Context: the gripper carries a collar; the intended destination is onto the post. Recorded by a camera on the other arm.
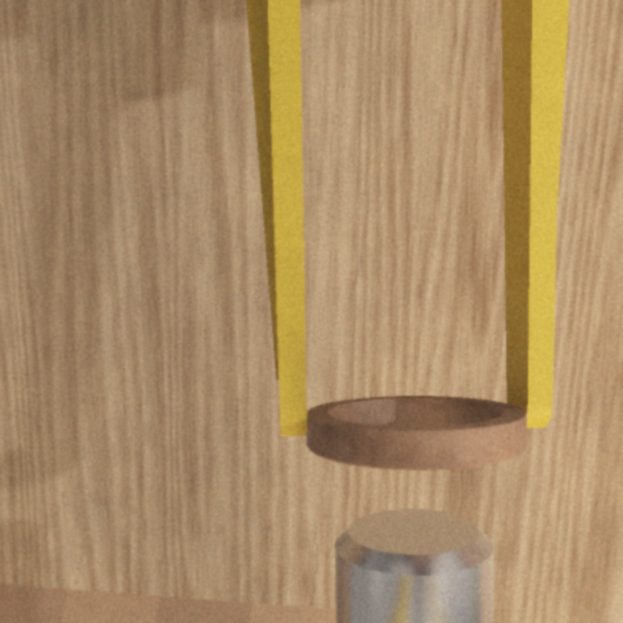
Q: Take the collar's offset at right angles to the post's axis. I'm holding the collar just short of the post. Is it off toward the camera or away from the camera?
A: It's off toward the camera.

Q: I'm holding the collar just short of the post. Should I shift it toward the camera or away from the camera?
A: I should shift it away from the camera.

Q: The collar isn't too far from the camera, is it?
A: No, it isn't.
